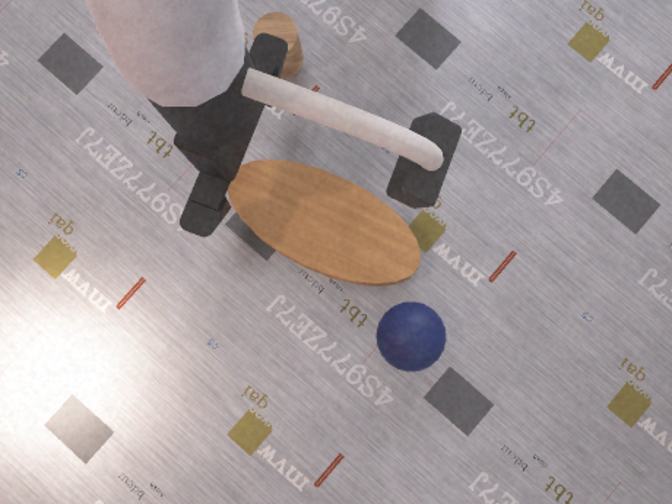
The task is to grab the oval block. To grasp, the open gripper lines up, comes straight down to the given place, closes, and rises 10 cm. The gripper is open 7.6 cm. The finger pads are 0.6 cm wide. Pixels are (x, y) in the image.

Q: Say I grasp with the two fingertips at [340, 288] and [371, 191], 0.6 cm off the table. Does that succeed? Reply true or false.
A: true
